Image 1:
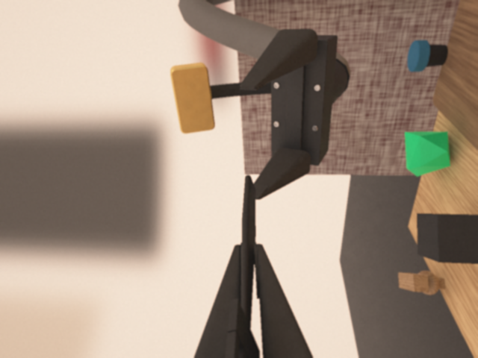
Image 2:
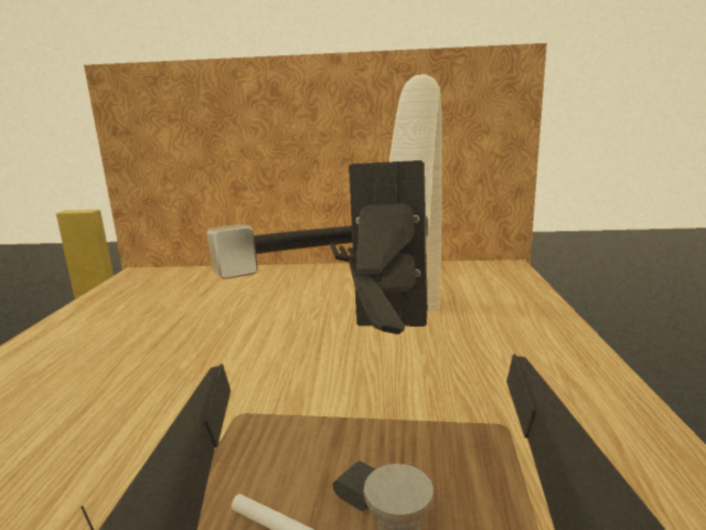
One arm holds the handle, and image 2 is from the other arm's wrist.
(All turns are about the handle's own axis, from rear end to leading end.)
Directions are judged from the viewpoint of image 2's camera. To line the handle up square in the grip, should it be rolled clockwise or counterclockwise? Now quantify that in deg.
counterclockwise, 16°
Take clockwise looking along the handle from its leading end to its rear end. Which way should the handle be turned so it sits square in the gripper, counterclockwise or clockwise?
counterclockwise
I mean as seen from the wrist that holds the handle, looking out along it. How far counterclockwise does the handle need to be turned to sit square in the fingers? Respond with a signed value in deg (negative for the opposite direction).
-16
